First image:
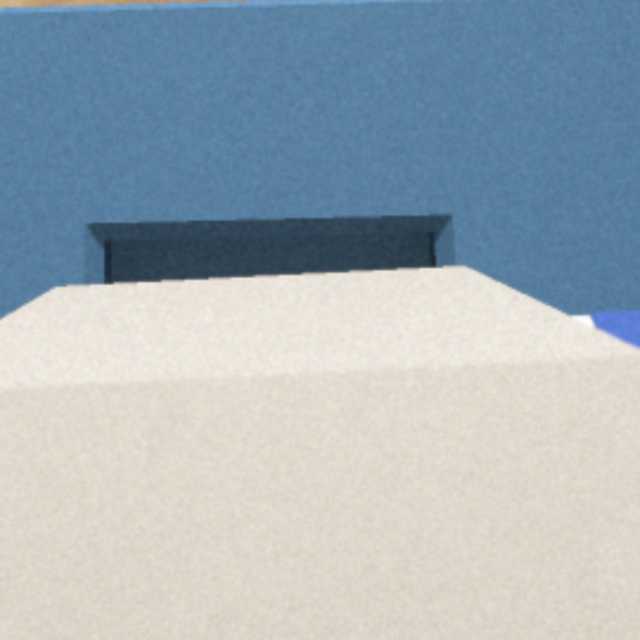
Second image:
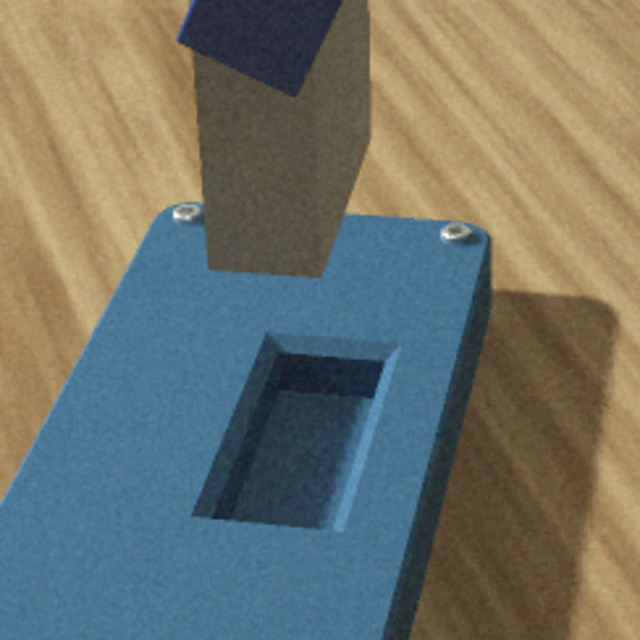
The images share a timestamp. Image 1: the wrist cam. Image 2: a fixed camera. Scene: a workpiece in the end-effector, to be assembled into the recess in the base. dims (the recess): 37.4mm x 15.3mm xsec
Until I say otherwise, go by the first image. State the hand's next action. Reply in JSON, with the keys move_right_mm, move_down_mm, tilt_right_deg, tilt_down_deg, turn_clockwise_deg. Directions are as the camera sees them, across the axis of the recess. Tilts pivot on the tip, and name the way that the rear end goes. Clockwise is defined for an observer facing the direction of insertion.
{"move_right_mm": 0.0, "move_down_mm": -0.6, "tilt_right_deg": -1, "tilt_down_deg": 0, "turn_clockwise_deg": 1}
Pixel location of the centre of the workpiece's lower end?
(264, 357)
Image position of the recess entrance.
(270, 309)
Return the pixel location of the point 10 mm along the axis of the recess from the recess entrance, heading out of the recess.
(268, 319)
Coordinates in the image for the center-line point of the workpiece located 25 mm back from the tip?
(266, 411)
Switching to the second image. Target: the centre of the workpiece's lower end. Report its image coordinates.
(294, 200)
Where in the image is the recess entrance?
(302, 424)
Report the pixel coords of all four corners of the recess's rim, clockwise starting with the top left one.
(277, 340), (385, 349), (331, 520), (209, 508)
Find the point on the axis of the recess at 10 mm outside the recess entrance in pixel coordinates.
(298, 362)
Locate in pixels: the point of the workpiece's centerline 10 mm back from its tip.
(291, 125)
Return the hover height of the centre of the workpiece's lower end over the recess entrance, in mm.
33.9 mm
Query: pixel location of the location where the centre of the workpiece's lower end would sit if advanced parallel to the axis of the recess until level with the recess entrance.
(307, 425)
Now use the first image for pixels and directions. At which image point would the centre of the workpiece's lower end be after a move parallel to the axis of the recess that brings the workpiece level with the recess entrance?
(270, 315)
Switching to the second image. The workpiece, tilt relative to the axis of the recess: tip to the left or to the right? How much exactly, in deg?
Left, 1°
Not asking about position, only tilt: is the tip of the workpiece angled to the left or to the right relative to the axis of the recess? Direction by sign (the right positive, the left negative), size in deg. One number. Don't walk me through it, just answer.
-1
